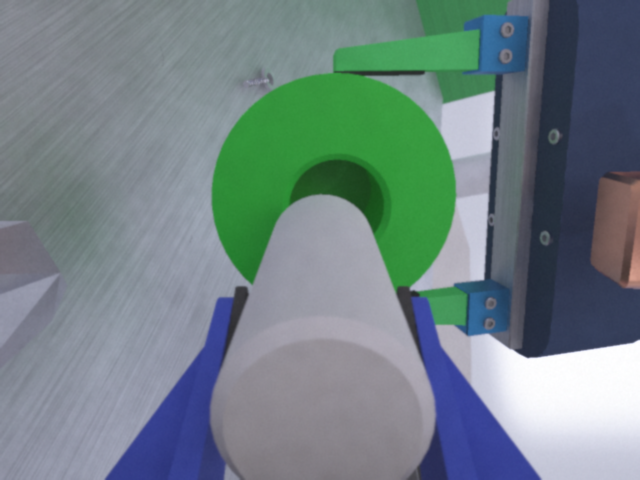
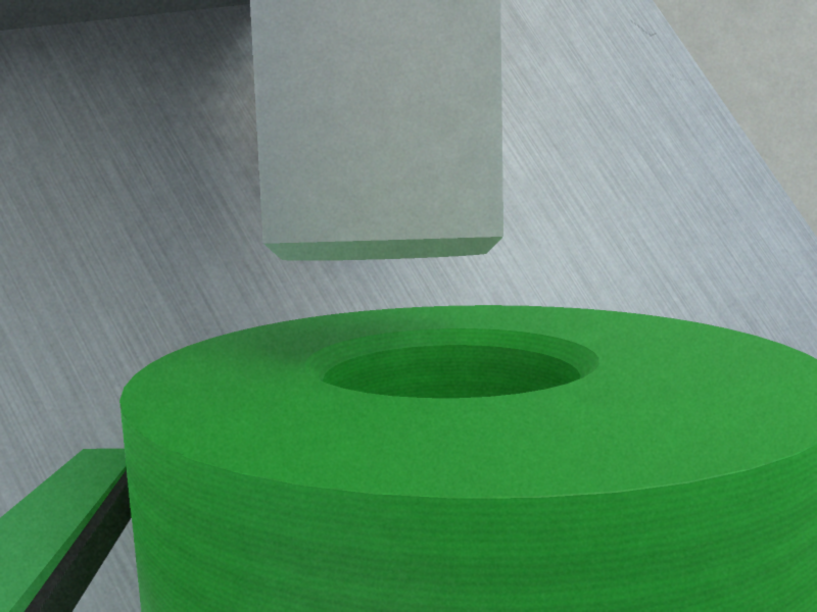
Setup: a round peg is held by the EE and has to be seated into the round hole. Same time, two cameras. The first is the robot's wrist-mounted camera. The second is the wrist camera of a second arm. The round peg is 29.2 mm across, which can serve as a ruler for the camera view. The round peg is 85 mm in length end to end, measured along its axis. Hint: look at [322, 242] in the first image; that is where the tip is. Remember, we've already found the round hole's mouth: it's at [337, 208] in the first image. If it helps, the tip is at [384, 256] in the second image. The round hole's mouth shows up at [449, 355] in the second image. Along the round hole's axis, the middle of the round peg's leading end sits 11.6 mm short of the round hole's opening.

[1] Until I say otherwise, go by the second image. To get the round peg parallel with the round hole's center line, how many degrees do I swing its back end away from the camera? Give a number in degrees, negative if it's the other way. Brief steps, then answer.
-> Tip at [384, 256]
20 mm back along its center line: [379, 89]
If it were straight, that would be at [378, 88]
The difference has a component of 1.5 px further from the camera
At about 1.63 px/mm, that's 1.5 / 1.63 = 0.9 mm
Its back end leans asin(0.9 / 20) = 3° that way, so its tip points nearer to the camera
So: -3

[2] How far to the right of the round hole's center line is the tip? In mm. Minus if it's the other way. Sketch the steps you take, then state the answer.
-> Tip at [384, 256], round hole at [449, 355]
Gap along the axis ≈ 11.6 mm
Pushed straight in, it lands at [387, 347]
Its miss has a component of 61.5 px to the left
Scale that way ≈ 8.18 px/mm
Offset = 61.5 / 8.18 = 7.5 mm
So: -7.5

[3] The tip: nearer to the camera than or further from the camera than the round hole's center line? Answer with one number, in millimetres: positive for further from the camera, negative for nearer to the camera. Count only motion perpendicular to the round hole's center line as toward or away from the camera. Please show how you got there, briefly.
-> The second image: tip at [384, 256], round hole at [449, 355]
The first image: tip at [322, 242], round hole at [337, 208]
Let g be the gap along the axis, d the offset away from the second image's camera, and s the offset to the right in the second image
s ≈ -7.5 mm
In the second image it looks 12.4 mm out along the axis: 0.97 g + 0.23 d + 0.01 s = 12.4
In the first image it looks -7.4 mm across the axis (right is positive): -0.95 d + 0.32 s = -7.4
Solving: g = 11.6 mm, d = 5.3 mm
So: +5.3
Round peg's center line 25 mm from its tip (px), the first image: [322, 271]
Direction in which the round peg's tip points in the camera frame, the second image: [0.03, 0.99, 0.11]
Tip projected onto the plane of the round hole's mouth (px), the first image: [320, 232]

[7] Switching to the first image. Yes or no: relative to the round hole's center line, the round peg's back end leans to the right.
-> No

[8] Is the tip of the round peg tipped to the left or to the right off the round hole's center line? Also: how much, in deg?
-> 3° right
